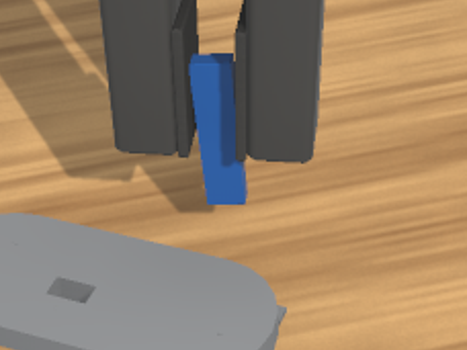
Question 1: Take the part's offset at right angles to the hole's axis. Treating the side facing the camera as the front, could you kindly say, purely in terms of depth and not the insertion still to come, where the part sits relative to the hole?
Behind it
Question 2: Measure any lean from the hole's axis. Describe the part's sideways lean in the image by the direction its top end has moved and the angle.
Left, 2°
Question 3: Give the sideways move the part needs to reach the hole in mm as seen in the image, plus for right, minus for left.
-36.3 mm
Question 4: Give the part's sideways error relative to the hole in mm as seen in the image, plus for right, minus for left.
+36.3 mm
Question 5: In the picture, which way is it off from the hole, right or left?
right
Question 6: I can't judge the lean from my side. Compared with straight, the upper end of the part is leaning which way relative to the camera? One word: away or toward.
away
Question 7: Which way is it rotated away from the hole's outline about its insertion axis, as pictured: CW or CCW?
CCW
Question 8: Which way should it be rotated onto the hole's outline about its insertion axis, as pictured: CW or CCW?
CW
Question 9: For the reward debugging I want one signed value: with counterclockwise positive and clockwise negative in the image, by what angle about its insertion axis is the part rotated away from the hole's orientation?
15°
